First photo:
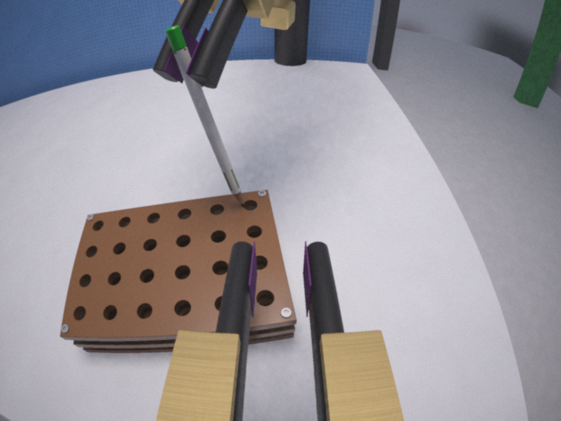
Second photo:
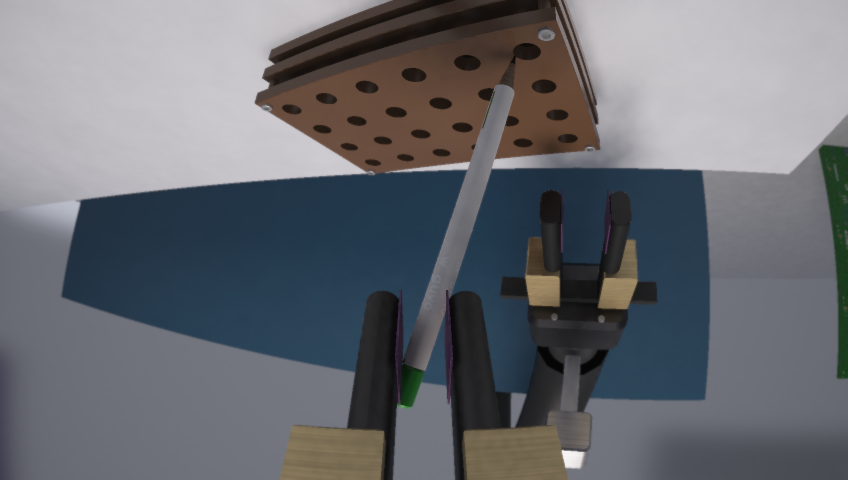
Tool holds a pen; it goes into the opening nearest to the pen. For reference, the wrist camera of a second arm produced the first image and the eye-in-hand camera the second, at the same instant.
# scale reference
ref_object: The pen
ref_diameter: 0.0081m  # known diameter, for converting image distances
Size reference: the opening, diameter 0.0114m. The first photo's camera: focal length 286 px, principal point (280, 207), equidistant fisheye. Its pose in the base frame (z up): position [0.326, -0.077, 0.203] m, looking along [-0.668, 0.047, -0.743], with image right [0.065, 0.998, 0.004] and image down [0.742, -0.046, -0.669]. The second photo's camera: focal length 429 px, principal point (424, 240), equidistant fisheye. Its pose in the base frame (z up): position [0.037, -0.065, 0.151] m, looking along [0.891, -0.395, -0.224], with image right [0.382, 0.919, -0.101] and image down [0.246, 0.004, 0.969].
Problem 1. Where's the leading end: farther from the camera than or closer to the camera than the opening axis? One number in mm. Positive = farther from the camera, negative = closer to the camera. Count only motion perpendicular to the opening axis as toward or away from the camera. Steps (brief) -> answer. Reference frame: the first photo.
The first photo: leading end at (243, 207), opening at (250, 205)
The second photo: leading end at (514, 56), opening at (526, 51)
Let g be the gap along the axis, d the offset away from the first photo's camera, and s the offset to the right in the first photo
s ≈ -5.6 mm
In the first photo it looks -1.1 mm out along the axis: 0.68 g + 0.73 d + 0.01 s = -1.1
In the second photo it looks 2.1 mm out along the axis: 0.78 g - 0.6 d - 0.17 s = 2.1
Solving: g = 0.2 mm, d = -1.6 mm
=> -1.6
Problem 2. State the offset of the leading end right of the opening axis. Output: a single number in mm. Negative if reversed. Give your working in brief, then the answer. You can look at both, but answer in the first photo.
Leading end at (243, 207), opening at (250, 205)
Gap along the axis ≈ 0.2 mm
Pushed straight in, it lands at (243, 207)
Its miss has a component of 7.2 px left
Scale that way ≈ 1.28 px/mm
Offset = 7.2 / 1.28 = 5.6 mm
=> -5.6
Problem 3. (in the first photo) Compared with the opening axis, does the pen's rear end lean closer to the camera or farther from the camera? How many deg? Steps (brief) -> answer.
If it were straight, the pen would be seen about 43° from end-on
It's seen about 49° from end-on
Its rear end leans 49 - 43 = 6° farther from the camera, so its leading end points closer to the camera
=> Farther, 6 deg
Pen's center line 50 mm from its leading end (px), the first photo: (221, 155)
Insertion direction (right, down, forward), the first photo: [0.00, 0.67, 0.74]
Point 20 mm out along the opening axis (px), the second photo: (527, 92)
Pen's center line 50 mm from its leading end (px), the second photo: (482, 160)
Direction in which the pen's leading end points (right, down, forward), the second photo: [0.32, -0.93, 0.20]
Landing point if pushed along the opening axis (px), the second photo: (514, 56)
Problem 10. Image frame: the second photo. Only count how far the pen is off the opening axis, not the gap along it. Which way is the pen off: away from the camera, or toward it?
away
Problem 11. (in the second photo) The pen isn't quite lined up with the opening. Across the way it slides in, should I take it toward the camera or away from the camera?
toward
